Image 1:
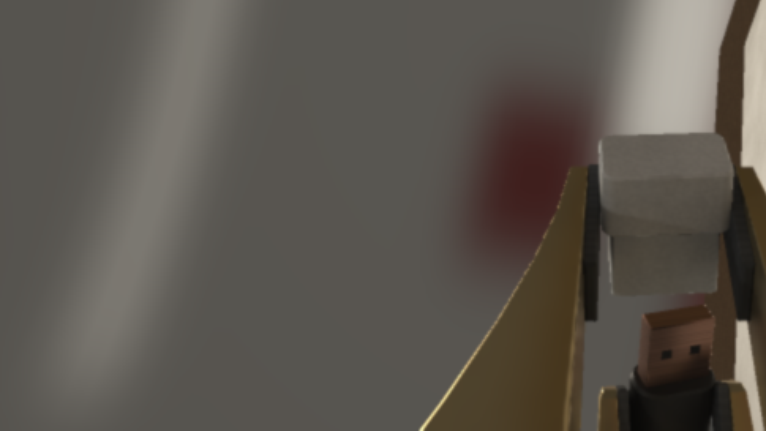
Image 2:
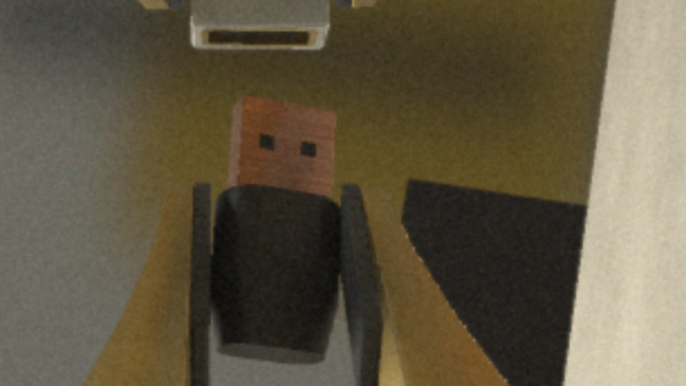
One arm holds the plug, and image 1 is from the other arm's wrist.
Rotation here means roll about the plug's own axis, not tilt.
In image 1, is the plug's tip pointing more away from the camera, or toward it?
toward
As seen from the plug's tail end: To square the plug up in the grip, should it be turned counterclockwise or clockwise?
counterclockwise
